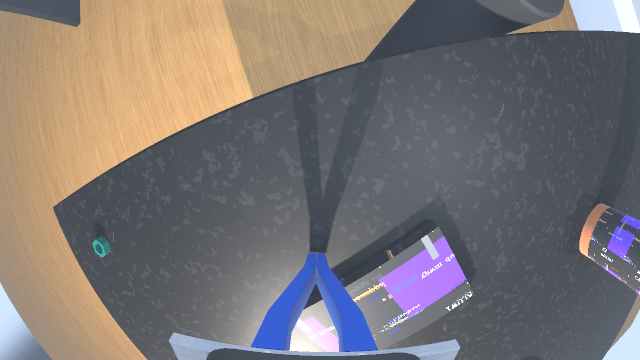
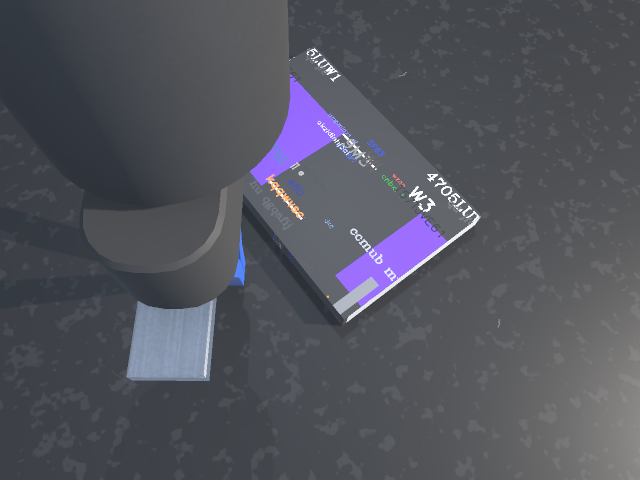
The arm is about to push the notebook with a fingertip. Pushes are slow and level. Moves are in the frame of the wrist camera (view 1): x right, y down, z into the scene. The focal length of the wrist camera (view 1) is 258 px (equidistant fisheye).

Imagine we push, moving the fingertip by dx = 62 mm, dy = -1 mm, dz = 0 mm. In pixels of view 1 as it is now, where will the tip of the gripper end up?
(407, 257)

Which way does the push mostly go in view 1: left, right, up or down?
right

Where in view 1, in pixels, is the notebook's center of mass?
(385, 306)

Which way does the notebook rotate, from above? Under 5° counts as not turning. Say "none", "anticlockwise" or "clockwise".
clockwise
